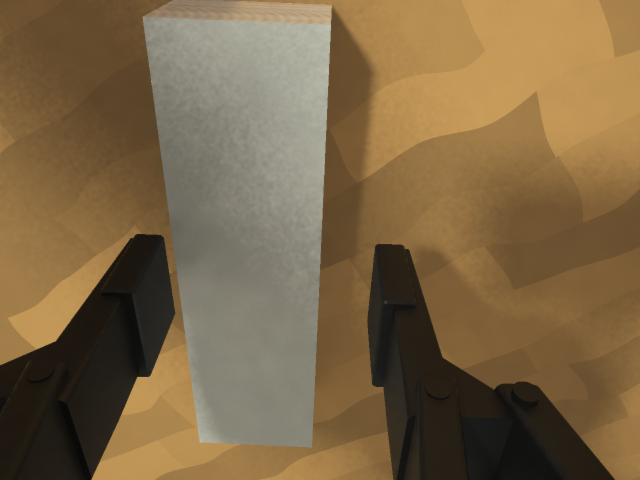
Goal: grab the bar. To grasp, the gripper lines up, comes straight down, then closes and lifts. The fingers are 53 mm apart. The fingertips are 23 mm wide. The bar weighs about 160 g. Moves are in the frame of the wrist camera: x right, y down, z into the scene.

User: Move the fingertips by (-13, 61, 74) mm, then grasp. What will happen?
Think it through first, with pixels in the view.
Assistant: Open fingertips: (191, 413) and (321, 418)
Their height above the table: 11 mm
Way in: clear.
The fingers overlap it by 18 mm from their tips.
Width at the pads: 41 mm
Once gripped, the pads press on it head-on.
Weight: about 160 g
Center of mass: (255, 258), 72 mm horizontally from the middle of where it's gripped
The pads can hold that.
Answer: It's held firmly, and lifts cleanly.
